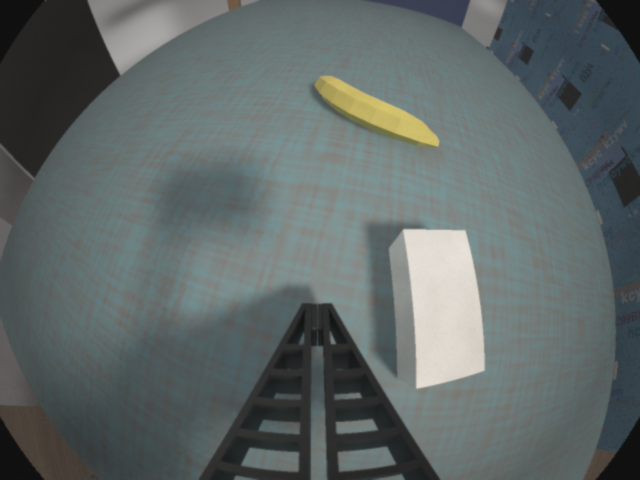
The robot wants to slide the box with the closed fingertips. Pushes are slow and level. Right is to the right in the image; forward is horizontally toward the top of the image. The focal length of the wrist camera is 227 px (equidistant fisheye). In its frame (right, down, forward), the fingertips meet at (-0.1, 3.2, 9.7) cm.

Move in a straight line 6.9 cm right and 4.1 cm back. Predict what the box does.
It slides, and turns counterclockwise by about 35° (seen from above).
